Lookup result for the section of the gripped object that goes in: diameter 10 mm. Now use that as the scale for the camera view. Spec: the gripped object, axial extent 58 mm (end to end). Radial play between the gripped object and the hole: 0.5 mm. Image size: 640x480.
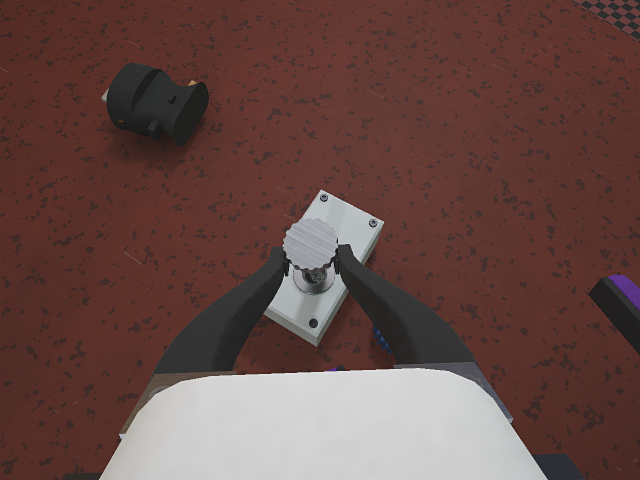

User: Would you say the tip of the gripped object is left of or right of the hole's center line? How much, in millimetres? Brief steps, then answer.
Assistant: Tip at (319, 274), hole at (314, 273)
Gap along the axis ≈ 3.3 mm
Pushed straight in, it lands at (319, 276)
Its miss has a component of 5.0 px right
Scale that way ≈ 1.71 px/mm
Offset = 5.0 / 1.71 = 2.9 mm
Answer: right, 2.9 mm

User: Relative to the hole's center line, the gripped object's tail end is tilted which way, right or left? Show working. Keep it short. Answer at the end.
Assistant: Tip at (319, 274)
50 mm back along its center line: (311, 248)
If it were straight, that would be at (319, 240)
The difference has a component of 7.8 px left
At about 2.2 px/mm, that's 7.8 / 2.2 = 3.5 mm
Its tail end leans asin(3.5 / 50) = 4° that way, so its tip points right
Answer: left

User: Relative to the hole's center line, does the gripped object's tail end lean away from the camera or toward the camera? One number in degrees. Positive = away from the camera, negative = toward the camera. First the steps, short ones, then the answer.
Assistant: If it were straight, the gripped object would be seen about 18° from end-on
It's seen about 14° from end-on
Its tail end leans 18 - 14 = 4° toward the camera, so its tip points away from the camera
Answer: -4

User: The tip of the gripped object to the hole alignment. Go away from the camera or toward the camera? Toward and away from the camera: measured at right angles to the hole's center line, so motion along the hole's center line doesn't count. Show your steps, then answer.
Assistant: Tip at (319, 274), hole at (314, 273)
Gap along the axis ≈ 3.3 mm
Pushed straight in, it lands at (319, 276)
Its miss has a component of 2.6 px toward the camera
Scale that way ≈ 1.63 px/mm
Offset = 2.6 / 1.63 = 1.6 mm
Answer: away
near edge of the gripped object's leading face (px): (319, 282)
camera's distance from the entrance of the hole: 22.6 cm
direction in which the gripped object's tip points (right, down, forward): [0.07, 0.32, 0.95]
